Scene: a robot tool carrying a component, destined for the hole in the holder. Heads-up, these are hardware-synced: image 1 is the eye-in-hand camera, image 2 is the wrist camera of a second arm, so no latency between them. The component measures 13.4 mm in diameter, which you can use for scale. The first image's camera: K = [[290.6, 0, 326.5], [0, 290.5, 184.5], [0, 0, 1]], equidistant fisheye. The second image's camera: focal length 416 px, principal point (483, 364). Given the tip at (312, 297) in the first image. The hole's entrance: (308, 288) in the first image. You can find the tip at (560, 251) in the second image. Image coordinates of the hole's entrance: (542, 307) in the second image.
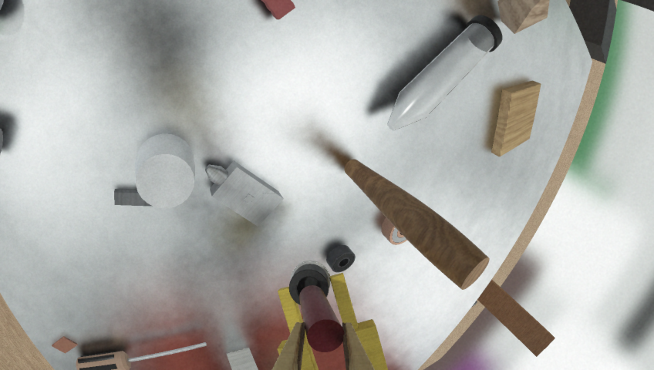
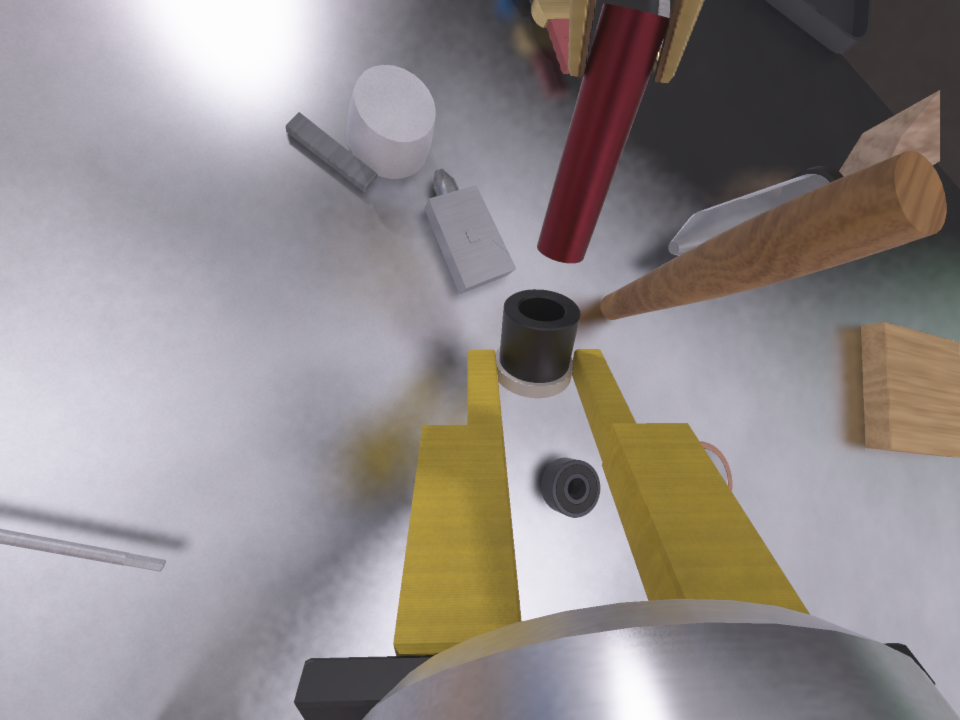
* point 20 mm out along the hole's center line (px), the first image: (306, 298)
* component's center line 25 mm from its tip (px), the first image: (317, 312)
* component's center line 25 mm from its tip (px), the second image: (591, 154)
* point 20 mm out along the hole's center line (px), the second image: (551, 245)
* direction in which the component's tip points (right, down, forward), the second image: [-0.17, 0.74, 0.65]
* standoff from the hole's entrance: 19 mm
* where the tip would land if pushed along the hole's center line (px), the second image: (550, 309)
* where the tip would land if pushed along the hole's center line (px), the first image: (313, 288)
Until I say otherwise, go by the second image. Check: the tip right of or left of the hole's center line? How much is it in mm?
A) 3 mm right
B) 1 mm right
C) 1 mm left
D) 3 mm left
A
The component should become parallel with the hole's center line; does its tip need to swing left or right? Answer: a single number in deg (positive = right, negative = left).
+8
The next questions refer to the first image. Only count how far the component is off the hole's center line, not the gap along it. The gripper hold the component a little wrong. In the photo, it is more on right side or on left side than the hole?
Right side
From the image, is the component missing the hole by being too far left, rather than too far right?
No
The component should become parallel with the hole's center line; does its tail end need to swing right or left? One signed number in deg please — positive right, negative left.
-8
